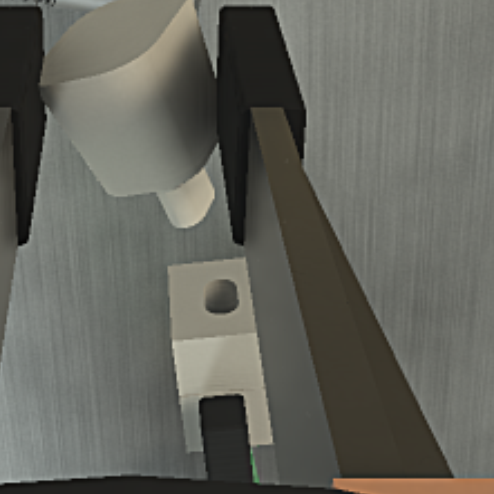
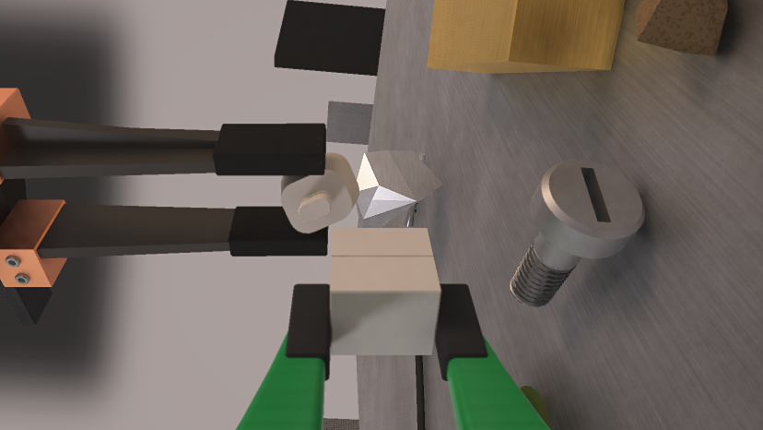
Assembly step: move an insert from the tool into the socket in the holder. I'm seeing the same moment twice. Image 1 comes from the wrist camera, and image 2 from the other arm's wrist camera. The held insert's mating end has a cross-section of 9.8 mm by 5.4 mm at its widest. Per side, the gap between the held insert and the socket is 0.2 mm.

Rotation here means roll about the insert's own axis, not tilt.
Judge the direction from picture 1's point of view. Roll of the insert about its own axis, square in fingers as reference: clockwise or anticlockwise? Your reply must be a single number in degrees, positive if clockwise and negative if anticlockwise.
24.0

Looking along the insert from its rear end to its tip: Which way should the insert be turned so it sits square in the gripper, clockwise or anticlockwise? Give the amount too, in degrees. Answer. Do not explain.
24.0 degrees anticlockwise

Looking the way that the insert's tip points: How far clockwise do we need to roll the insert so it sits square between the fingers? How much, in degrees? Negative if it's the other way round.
-24.0

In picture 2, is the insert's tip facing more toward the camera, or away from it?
Toward

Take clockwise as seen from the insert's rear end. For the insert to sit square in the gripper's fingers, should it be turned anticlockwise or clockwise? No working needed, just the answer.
Anticlockwise
